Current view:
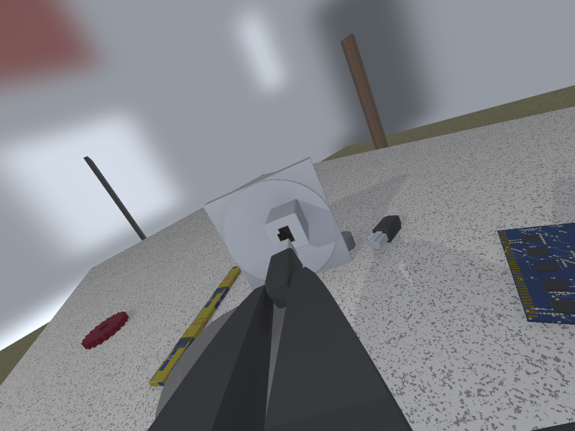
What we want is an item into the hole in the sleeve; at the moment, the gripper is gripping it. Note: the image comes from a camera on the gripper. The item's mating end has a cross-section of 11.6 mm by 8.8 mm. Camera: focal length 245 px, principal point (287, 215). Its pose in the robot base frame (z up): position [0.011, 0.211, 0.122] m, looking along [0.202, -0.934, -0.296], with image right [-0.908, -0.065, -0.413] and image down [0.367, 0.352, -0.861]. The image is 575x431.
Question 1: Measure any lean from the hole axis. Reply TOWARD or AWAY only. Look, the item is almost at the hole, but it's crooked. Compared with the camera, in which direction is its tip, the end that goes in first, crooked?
TOWARD
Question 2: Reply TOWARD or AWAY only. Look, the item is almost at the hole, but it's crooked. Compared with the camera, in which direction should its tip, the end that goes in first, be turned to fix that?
AWAY
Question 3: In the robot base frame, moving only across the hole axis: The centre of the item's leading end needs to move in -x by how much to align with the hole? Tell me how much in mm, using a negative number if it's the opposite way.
-3.5
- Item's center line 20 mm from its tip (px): (286, 266)
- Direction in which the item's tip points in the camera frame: [0.06, -0.39, 0.92]
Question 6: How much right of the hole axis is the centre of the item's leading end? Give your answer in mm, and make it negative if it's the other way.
+2.5
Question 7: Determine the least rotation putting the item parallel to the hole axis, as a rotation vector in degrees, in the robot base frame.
[2, 0, 1]
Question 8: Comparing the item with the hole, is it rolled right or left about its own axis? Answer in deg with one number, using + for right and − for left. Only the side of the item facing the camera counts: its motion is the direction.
-5
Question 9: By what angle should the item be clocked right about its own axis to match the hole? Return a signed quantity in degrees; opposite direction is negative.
+5
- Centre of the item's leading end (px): (288, 247)
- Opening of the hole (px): (286, 234)
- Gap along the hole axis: 23.0 mm
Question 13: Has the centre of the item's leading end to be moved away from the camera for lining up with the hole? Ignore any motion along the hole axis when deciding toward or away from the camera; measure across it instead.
Yes
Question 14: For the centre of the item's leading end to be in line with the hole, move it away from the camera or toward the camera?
Away
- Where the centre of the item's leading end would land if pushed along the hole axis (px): (290, 232)
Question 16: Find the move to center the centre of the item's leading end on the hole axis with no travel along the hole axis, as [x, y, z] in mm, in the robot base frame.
[3.5, 0.0, -0.9]
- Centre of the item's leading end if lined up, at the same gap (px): (283, 251)
